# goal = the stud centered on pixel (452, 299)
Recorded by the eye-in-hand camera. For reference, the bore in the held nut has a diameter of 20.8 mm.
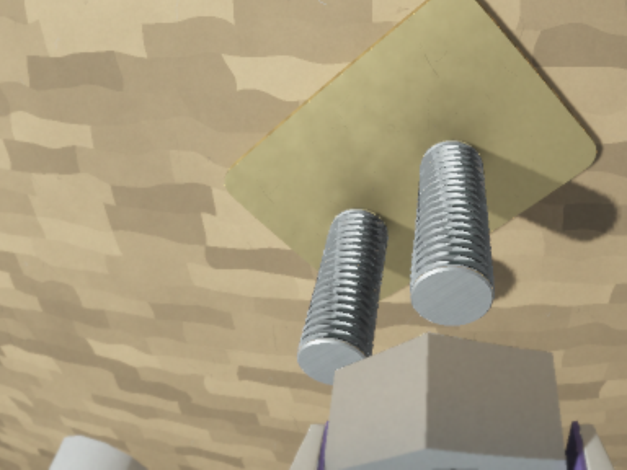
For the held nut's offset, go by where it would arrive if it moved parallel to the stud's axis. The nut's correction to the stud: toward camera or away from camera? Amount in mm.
Away from camera, 19.5 mm.
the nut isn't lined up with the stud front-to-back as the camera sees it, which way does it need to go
back, away from the camera
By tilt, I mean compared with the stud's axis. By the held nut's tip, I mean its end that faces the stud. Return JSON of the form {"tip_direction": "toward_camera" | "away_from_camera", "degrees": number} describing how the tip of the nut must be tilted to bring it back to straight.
{"tip_direction": "away_from_camera", "degrees": 11}
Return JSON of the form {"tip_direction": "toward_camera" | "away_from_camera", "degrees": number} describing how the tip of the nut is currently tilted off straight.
{"tip_direction": "toward_camera", "degrees": 11}
